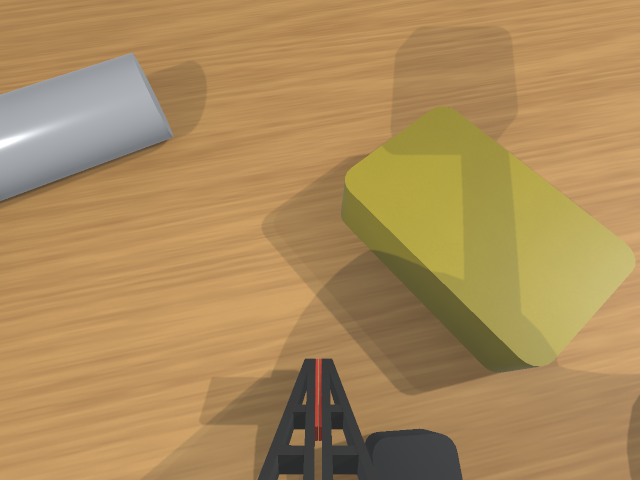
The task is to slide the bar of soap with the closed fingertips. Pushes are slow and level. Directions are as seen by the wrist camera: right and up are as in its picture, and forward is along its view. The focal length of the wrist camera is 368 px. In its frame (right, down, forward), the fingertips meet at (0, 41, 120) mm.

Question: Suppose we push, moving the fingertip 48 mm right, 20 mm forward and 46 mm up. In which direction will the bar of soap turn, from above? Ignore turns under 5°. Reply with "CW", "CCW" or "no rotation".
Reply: CW

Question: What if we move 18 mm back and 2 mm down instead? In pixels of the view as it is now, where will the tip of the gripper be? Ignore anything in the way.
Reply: (318, 394)

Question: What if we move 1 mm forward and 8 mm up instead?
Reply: (318, 341)

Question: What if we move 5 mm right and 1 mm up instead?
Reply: (333, 362)

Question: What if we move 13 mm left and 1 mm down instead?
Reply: (278, 367)
